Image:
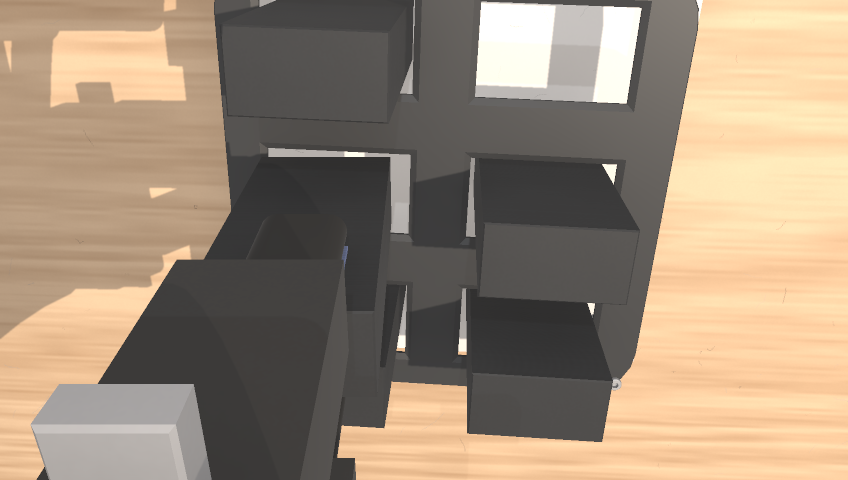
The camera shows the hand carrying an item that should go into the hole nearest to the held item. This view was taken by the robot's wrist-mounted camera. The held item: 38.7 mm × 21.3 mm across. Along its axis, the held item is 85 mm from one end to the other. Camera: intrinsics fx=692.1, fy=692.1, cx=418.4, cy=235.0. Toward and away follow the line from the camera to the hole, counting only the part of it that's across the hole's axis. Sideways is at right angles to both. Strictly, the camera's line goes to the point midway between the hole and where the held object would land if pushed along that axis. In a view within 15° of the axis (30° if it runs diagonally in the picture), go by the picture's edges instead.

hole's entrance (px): [338, 193]
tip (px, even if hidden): [328, 188]
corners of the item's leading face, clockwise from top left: [263, 157], [388, 157], [390, 218], [270, 218]
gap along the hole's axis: 0.0026 m
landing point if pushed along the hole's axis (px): [329, 185]
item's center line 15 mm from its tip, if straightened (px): [319, 206]
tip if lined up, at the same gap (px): [337, 196]

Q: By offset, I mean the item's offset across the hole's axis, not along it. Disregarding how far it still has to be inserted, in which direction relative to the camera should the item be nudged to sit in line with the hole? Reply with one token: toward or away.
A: away

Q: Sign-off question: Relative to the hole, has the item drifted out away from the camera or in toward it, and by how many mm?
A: In toward the camera, 1.0 mm

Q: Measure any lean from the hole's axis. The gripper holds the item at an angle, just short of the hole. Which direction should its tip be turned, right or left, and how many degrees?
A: Right, 4 degrees

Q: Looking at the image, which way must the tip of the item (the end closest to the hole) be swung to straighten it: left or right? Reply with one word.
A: right

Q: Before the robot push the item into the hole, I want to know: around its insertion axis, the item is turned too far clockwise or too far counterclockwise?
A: Too far counterclockwise
